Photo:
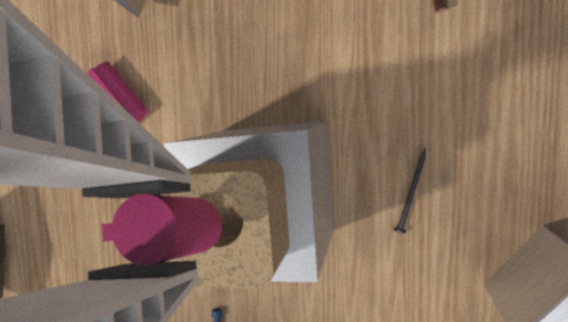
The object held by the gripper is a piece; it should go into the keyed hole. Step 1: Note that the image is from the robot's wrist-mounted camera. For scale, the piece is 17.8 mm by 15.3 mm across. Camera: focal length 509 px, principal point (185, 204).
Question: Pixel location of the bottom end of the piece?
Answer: (195, 225)
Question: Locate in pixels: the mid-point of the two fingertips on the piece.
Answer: (157, 228)
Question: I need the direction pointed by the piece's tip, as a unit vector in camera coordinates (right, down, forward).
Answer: [0.36, 0.01, 0.93]
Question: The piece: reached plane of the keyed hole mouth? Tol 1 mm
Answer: no
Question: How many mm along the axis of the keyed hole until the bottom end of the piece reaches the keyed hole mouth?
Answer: 15.2 mm
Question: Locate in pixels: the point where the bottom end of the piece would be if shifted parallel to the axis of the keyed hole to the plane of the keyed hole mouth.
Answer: (211, 213)
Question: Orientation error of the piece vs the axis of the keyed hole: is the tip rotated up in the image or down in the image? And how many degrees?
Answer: down, 11.6°
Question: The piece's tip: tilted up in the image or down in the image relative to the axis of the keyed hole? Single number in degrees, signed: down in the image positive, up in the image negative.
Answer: +11.6
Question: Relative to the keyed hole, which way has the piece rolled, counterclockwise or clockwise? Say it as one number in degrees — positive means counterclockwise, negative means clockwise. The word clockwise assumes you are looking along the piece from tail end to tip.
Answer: +2.5
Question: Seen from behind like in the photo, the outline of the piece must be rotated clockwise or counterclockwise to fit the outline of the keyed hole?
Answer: clockwise
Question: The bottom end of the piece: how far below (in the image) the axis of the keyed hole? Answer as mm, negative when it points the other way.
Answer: -1.7
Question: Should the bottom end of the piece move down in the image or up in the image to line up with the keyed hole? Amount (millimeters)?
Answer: down, 1.7 mm
